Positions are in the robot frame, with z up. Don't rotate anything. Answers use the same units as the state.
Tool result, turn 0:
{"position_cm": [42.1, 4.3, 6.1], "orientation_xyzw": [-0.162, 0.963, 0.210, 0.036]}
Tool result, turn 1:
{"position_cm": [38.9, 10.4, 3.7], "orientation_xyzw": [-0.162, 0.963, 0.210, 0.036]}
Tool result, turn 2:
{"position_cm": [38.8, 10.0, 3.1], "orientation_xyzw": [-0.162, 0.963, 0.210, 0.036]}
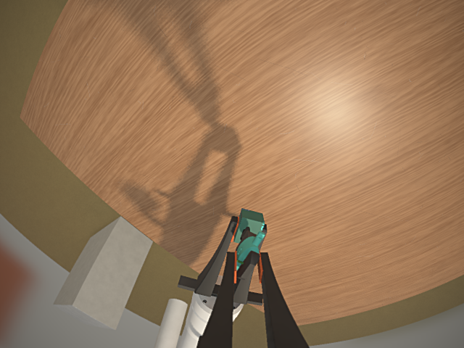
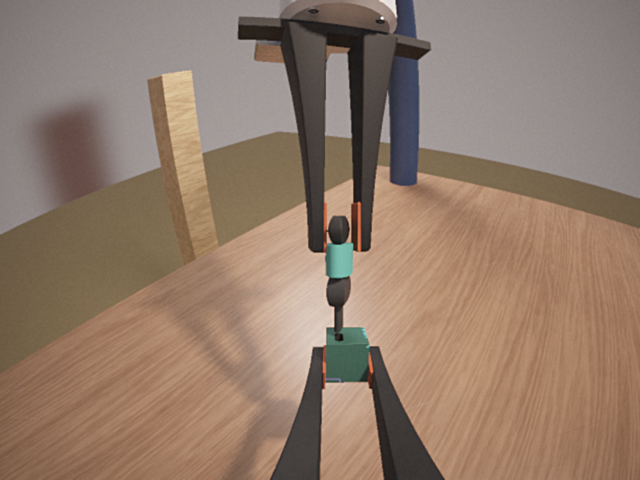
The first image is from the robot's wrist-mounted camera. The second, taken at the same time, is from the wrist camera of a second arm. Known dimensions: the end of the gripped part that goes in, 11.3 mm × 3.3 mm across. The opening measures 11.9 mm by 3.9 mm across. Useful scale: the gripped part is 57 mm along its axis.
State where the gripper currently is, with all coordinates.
[38.8, 10.0, 3.1]

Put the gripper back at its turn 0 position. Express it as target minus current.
[3.3, -5.7, 3.0]

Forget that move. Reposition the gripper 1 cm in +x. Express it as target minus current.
[1.0, 0.0, 0.0]
